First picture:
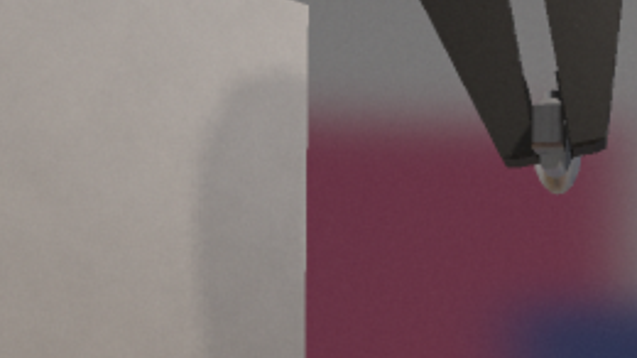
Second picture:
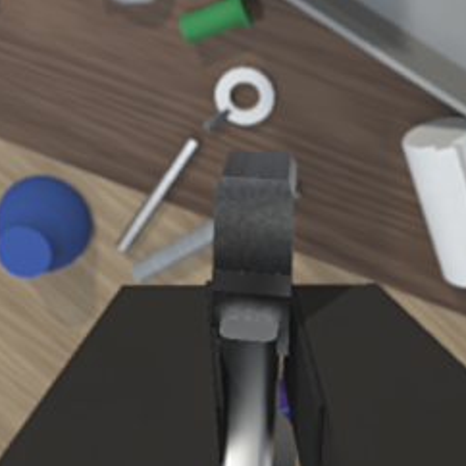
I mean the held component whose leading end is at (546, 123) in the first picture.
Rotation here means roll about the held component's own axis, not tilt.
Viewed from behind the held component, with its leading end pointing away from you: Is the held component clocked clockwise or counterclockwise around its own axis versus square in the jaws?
counterclockwise
